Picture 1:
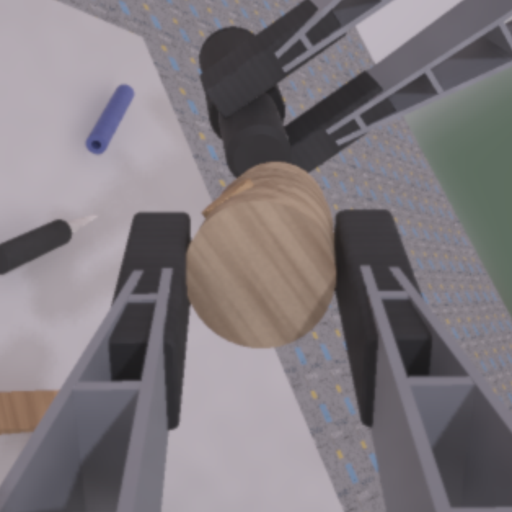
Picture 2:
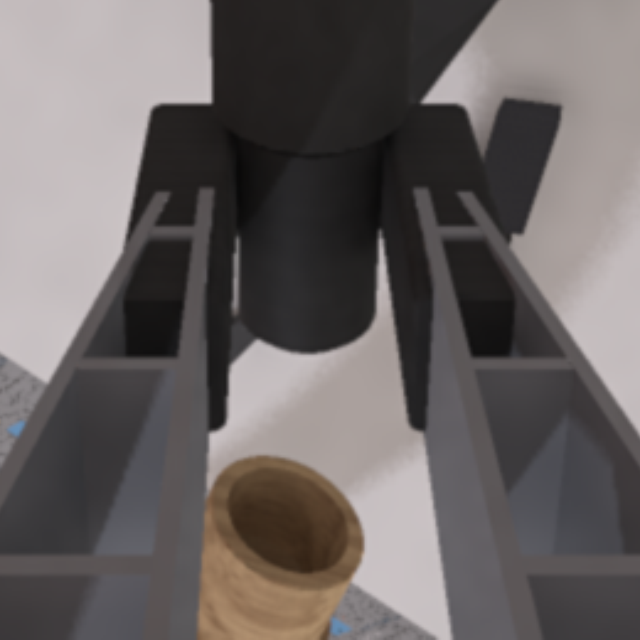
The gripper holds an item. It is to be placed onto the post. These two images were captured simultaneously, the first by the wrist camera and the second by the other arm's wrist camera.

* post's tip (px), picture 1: (259, 158)
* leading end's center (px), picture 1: (276, 212)
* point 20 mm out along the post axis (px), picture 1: (269, 193)
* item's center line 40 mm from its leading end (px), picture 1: (263, 260)
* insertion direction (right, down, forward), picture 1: [-0.11, -0.42, 0.90]
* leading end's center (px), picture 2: (288, 518)
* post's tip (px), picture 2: (306, 318)
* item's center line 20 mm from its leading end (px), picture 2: (240, 614)
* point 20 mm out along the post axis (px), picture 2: (304, 438)
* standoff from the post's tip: 33.4 mm
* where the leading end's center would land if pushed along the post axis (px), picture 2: (290, 324)
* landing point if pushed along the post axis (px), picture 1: (258, 150)

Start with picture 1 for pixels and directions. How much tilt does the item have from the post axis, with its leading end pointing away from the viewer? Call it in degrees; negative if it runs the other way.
19

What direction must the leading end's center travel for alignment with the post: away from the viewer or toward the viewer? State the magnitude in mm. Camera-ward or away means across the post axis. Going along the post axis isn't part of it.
away, 2.3 mm

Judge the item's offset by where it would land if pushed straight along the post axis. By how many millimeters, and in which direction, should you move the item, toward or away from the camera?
2.3 mm away from the camera
